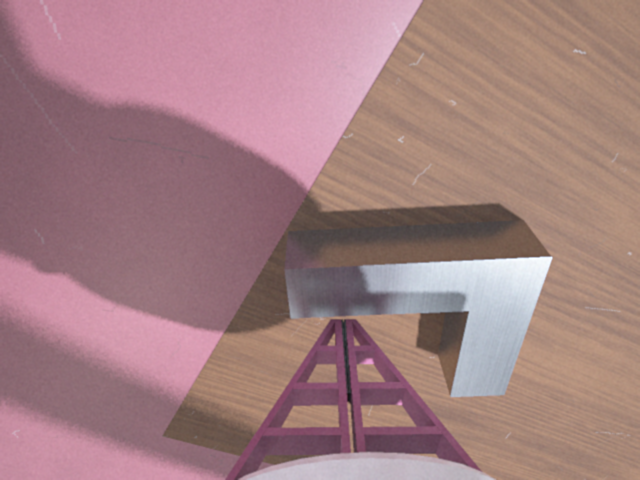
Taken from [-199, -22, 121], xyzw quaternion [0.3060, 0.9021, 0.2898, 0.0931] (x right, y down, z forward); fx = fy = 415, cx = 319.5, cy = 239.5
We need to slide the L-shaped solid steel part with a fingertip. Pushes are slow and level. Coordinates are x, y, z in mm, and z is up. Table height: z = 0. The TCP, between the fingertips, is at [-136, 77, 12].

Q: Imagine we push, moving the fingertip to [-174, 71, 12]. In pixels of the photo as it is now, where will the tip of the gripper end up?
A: [424, 265]

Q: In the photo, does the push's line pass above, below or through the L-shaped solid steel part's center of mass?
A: Above it

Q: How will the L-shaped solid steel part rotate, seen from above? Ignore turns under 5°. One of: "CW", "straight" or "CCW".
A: CW

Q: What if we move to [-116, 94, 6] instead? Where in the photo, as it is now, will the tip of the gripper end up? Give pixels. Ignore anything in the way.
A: [326, 354]

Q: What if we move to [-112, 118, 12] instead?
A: [352, 398]
